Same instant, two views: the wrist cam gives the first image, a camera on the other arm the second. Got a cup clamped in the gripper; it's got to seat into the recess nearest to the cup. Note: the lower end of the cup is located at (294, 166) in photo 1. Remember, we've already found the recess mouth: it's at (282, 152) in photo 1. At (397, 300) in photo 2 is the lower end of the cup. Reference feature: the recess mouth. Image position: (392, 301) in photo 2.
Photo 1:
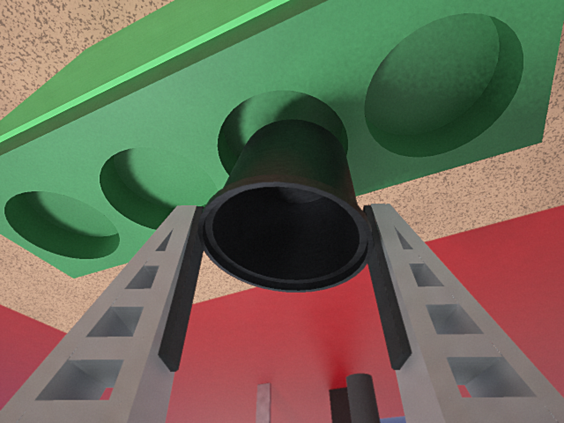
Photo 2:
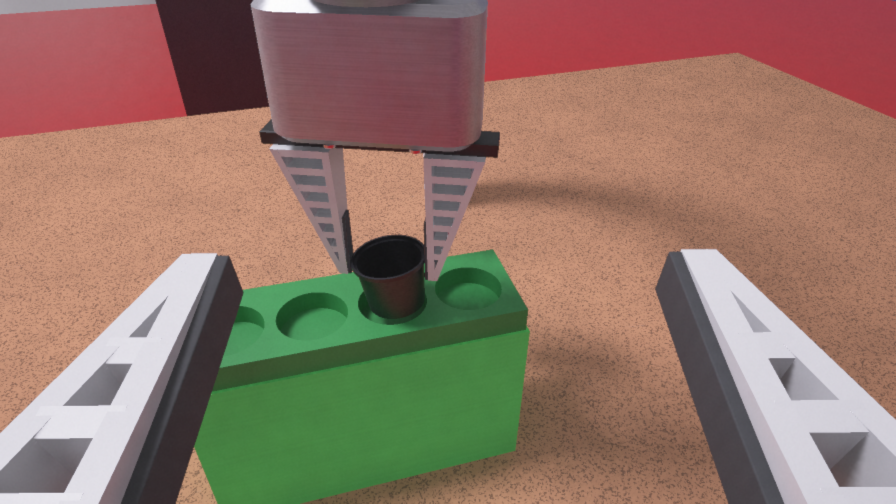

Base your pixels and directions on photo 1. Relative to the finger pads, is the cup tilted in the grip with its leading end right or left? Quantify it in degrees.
6° right
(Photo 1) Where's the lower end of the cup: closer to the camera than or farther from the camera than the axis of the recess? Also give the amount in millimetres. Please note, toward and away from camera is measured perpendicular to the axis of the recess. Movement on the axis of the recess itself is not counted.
2.4 mm farther
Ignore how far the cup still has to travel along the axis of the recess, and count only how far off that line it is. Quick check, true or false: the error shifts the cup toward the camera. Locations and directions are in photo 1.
False
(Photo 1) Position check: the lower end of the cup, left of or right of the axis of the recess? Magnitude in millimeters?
2.9 mm right
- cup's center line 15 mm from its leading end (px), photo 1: (289, 205)
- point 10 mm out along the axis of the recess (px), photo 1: (283, 176)
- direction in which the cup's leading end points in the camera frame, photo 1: [0.10, -0.70, 0.70]
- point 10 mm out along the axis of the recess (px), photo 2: (391, 285)
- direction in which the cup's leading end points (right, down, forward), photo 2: [0.10, 0.81, 0.57]
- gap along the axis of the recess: 3.0 mm
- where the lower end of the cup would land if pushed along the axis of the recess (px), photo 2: (397, 304)
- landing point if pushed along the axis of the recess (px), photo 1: (293, 159)
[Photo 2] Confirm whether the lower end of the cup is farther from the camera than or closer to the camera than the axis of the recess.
closer
